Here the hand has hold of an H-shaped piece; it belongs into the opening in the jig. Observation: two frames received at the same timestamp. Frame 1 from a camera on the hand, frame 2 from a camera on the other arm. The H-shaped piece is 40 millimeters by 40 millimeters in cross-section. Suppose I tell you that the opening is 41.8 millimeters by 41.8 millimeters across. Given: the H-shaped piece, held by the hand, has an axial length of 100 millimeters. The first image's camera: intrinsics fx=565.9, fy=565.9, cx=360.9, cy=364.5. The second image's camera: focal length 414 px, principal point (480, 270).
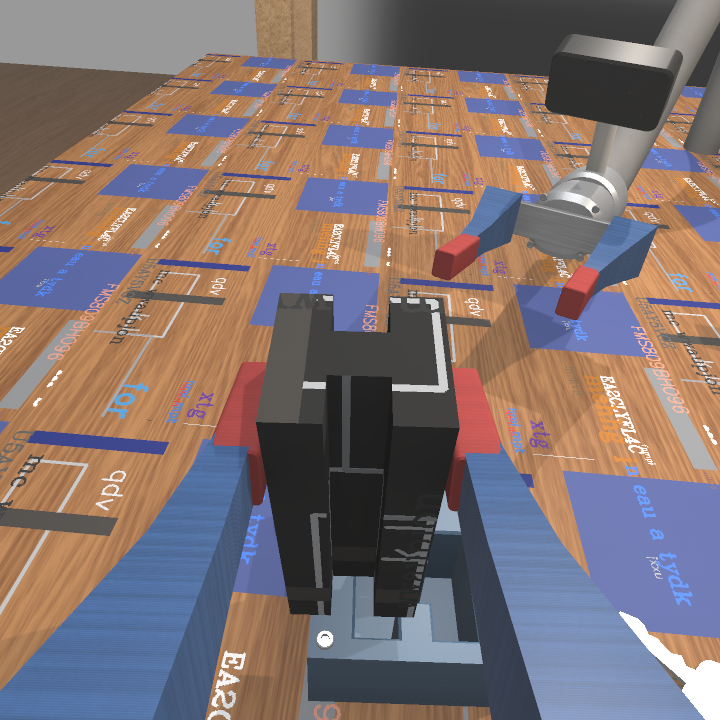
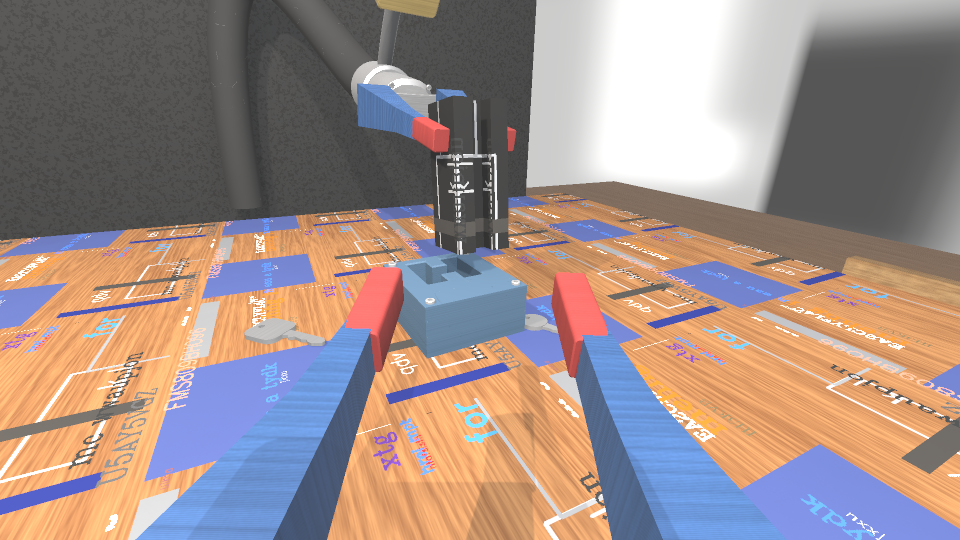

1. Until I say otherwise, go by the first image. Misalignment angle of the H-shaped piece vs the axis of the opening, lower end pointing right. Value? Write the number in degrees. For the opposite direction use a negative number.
0

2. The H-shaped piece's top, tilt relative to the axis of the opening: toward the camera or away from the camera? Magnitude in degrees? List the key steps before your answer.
If it were straight, the H-shaped piece would be seen about 32° from end-on
It's seen about 25° from end-on
Its top leans 32 - 25 = 7° toward the camera, so its lower end points away from the camera
Answer: Toward, 7 deg

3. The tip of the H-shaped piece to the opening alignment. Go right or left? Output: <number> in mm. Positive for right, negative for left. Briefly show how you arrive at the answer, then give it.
Lower end at (353, 556), opening at (413, 580)
Gap along the axis ≈ 13.5 mm
Pushed straight in, it lands at (352, 577)
Its miss has a component of 60.9 px left
Scale that way ≈ 2.76 px/mm
Offset = 60.9 / 2.76 = 22.1 mm
Answer: 22.1

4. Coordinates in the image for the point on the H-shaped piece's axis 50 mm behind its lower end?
(356, 478)

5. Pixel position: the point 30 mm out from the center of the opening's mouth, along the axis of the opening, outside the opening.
(423, 531)

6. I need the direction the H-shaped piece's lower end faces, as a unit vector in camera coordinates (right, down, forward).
[-0.02, 0.69, 0.72]

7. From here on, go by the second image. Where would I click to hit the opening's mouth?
(444, 268)

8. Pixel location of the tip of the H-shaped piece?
(471, 246)

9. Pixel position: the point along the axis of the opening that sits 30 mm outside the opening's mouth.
(443, 228)

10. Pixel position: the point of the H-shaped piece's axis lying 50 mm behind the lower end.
(468, 177)

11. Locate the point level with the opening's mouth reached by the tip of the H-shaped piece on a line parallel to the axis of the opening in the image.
(471, 263)

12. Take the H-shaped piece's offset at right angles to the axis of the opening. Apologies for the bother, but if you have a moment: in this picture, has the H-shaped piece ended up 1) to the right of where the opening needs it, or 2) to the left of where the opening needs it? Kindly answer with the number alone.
1

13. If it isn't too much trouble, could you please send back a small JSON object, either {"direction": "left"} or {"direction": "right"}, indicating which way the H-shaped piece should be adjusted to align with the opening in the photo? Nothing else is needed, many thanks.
{"direction": "left"}
